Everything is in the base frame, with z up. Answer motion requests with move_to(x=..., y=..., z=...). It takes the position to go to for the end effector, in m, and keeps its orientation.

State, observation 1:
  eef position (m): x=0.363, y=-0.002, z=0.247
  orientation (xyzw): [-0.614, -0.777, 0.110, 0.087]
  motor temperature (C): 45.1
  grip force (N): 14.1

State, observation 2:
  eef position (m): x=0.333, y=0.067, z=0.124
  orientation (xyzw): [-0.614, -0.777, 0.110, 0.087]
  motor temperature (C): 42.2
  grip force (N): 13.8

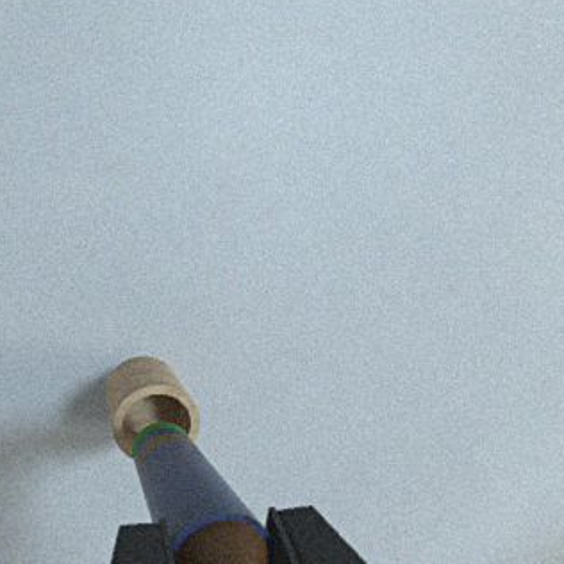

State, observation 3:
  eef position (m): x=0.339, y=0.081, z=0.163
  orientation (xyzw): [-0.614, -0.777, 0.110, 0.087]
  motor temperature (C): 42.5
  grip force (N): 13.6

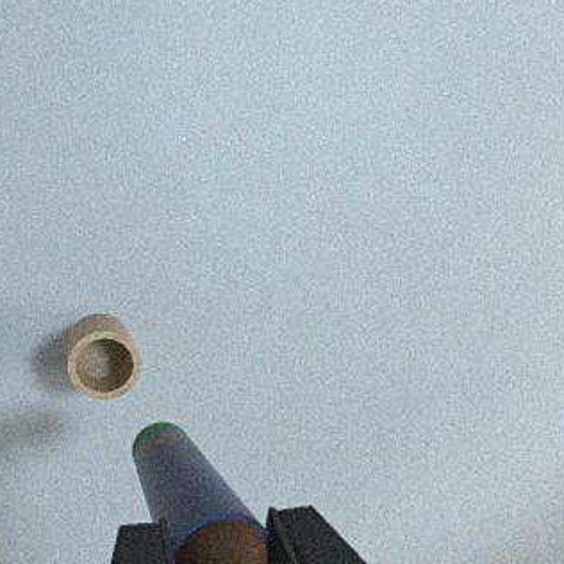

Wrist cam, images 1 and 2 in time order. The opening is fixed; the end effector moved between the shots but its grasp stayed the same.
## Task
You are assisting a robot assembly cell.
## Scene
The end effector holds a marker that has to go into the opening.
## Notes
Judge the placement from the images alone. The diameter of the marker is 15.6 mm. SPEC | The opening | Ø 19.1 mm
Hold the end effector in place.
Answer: move_to(x=0.339, y=0.081, z=0.163)
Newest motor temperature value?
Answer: 42.5 C
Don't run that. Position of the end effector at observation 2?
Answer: x=0.333, y=0.067, z=0.124
